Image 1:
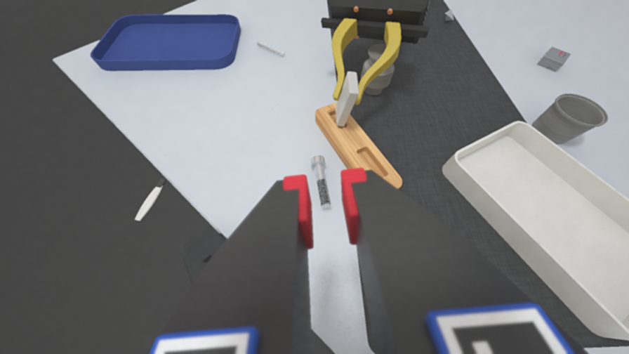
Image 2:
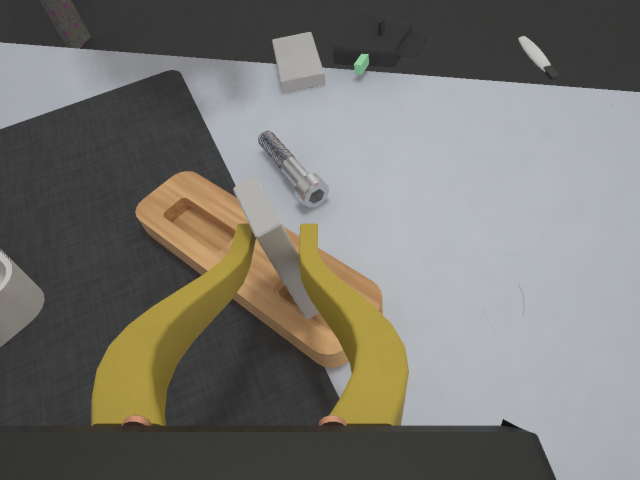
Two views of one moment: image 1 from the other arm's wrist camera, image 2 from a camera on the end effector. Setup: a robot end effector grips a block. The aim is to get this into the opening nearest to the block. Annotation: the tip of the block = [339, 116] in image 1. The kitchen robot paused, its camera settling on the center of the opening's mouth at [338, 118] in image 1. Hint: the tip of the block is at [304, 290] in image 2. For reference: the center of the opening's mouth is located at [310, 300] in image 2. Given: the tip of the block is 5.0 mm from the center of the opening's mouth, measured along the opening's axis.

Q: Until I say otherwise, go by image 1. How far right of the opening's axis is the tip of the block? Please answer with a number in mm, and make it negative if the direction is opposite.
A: 1.4

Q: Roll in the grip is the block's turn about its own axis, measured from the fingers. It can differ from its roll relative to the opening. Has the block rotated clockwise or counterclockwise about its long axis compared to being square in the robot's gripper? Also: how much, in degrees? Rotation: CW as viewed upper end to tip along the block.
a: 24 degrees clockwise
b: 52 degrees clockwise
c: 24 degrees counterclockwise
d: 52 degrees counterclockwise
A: c

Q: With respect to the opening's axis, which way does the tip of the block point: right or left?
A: left

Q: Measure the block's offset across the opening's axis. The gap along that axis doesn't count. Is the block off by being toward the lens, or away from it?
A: Toward the lens, 2.1 mm.

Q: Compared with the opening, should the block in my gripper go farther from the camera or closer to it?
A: It should go farther from the camera.

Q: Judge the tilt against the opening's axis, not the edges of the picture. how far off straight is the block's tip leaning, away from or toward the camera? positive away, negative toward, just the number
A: +5°

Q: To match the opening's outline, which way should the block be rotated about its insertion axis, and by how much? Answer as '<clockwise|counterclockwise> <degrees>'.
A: counterclockwise 26

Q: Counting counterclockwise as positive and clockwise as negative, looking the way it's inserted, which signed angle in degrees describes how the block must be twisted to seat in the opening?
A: 26°
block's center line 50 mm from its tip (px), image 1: [353, 82]
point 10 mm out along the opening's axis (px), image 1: [339, 111]
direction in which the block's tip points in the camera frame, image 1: [-0.15, 0.39, 0.91]
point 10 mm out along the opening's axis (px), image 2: [306, 286]
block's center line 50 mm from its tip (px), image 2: [255, 204]
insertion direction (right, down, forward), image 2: [0.12, 0.60, 0.79]
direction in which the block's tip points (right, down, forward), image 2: [0.28, 0.62, 0.73]
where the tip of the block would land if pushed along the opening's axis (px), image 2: [305, 296]
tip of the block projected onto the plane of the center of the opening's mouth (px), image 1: [339, 119]
